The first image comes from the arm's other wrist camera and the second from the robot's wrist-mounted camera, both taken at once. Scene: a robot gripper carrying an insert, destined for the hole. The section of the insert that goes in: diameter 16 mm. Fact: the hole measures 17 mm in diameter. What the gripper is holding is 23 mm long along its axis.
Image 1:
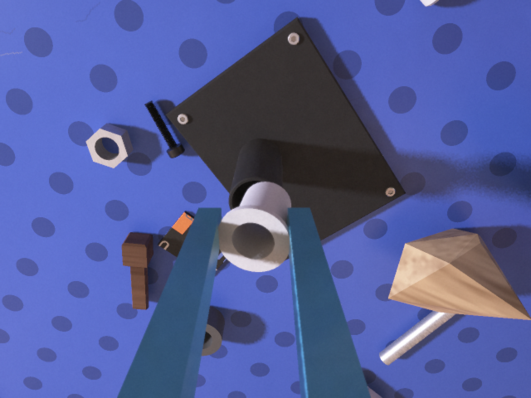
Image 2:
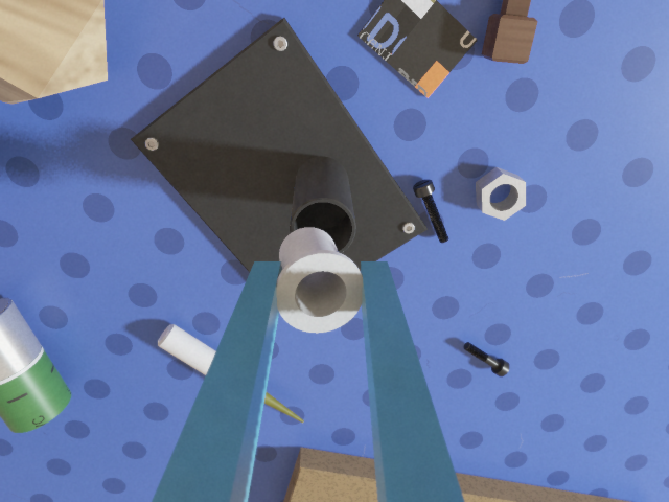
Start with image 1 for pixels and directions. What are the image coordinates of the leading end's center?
[267, 203]

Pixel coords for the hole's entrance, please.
[255, 202]

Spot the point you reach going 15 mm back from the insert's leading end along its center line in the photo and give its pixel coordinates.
[258, 226]

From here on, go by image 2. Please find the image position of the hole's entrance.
[323, 229]

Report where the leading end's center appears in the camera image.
[307, 253]

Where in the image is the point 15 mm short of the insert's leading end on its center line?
[315, 278]

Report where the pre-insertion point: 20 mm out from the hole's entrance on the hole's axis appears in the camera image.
[323, 261]

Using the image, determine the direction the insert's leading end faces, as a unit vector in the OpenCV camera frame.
[-0.18, -0.41, 0.89]

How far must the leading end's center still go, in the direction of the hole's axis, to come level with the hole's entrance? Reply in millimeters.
8.0 mm

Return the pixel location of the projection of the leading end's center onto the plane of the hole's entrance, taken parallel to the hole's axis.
[308, 241]

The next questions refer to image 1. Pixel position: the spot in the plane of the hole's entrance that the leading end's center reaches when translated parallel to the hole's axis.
[267, 193]

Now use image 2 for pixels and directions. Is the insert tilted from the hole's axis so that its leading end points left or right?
Left

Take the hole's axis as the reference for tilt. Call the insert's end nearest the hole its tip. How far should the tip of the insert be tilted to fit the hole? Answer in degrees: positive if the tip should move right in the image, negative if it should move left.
+9°

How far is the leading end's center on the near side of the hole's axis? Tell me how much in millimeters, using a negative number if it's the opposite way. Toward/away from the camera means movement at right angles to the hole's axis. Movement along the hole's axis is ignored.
-3.9

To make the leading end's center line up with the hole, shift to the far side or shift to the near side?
Near side

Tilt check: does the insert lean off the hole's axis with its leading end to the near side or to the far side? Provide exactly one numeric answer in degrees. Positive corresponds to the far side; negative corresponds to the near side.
2

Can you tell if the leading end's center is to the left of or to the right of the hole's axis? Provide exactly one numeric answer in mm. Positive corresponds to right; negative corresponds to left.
-4.3

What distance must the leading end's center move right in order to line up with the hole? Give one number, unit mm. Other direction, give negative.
4.3
